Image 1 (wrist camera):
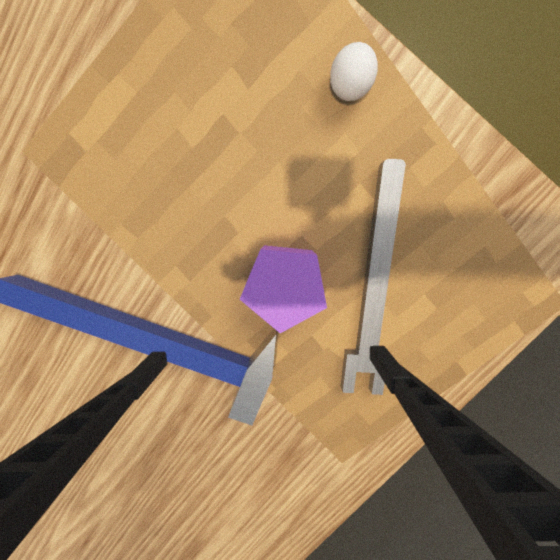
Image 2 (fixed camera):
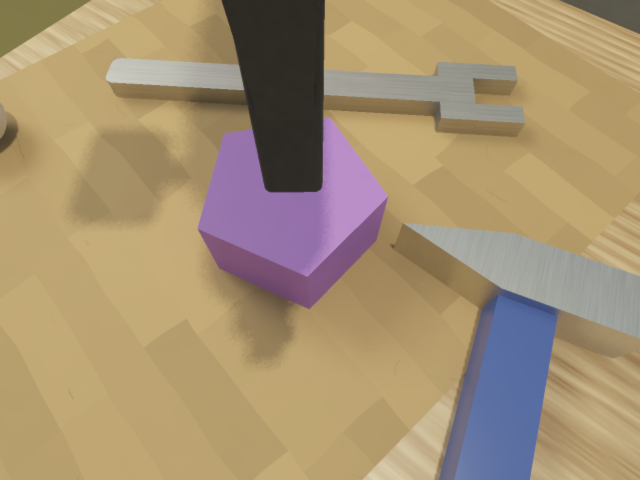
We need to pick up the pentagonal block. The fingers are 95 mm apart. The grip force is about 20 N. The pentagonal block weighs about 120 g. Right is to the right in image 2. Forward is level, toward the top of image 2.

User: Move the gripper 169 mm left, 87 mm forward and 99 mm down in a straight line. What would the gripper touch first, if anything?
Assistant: Nothing
